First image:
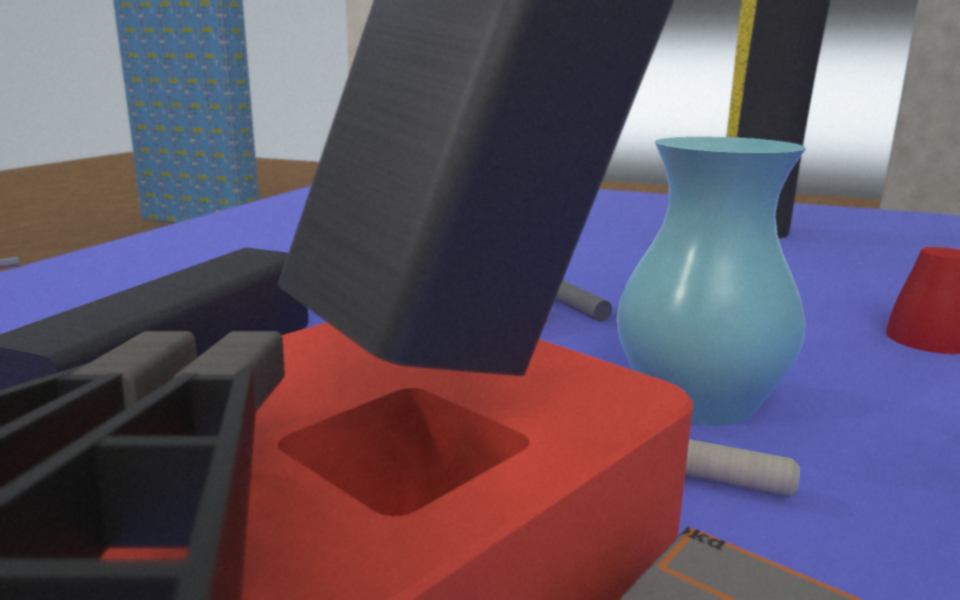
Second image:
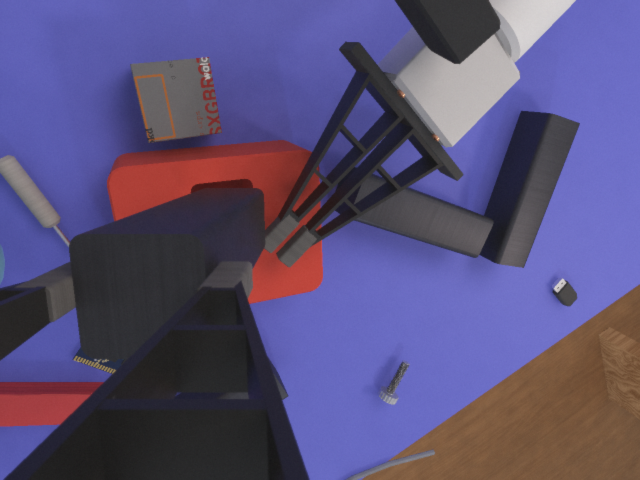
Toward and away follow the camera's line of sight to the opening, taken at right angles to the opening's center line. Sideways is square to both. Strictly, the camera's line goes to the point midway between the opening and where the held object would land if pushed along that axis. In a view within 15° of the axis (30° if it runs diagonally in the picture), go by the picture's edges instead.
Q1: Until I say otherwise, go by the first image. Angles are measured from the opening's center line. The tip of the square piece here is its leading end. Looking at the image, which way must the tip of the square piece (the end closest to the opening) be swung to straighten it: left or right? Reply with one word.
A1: right

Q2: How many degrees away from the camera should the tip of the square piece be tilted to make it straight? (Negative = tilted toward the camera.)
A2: 6.5°

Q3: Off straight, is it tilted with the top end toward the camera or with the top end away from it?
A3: Top away

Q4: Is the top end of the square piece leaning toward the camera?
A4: No

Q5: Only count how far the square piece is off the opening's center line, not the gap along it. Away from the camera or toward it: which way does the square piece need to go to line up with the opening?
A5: away

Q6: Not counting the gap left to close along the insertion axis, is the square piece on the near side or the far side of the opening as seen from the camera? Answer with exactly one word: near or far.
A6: near

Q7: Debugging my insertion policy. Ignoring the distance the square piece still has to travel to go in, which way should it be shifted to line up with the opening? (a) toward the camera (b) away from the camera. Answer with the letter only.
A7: b
